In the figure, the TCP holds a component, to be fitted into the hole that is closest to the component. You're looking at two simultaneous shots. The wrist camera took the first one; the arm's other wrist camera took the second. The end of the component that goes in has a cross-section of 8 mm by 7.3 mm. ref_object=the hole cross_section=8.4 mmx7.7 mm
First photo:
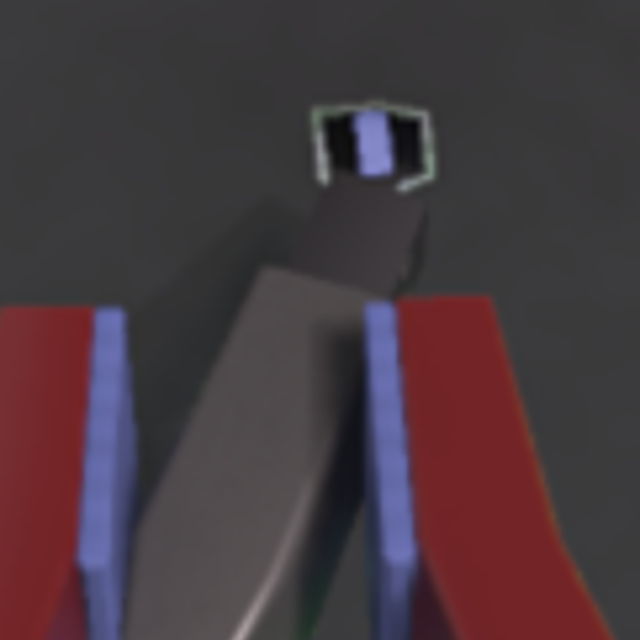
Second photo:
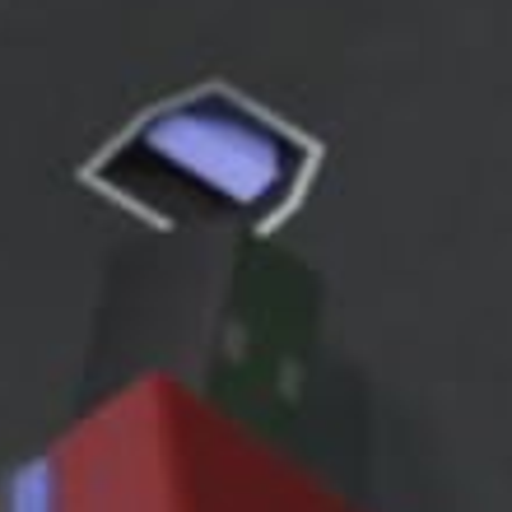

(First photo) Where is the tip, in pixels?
x=380, y=215

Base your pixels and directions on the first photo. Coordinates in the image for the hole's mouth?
x=374, y=150

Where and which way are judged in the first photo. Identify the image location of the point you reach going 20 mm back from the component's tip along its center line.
x=289, y=432

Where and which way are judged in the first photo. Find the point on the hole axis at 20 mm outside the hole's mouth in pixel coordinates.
x=392, y=357

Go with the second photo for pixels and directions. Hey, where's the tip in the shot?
x=229, y=266

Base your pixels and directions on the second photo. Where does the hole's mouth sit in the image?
x=211, y=168

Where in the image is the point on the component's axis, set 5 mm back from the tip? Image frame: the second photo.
x=208, y=363

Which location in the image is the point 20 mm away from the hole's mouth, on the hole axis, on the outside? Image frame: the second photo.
x=230, y=490

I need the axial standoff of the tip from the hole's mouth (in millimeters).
6.1

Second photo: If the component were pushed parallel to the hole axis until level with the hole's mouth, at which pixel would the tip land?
x=223, y=176

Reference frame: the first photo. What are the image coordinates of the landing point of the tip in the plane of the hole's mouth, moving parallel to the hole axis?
x=375, y=157

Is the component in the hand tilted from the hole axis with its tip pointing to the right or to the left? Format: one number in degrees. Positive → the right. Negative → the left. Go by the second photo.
14

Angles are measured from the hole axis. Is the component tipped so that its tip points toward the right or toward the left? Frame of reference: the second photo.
Its tip points toward the right.

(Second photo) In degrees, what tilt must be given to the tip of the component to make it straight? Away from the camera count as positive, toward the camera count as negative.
+16°

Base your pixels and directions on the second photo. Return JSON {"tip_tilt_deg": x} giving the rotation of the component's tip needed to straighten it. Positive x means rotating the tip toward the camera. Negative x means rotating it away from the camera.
{"tip_tilt_deg": -16}

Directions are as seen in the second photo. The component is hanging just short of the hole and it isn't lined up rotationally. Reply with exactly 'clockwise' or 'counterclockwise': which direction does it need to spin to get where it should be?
counterclockwise
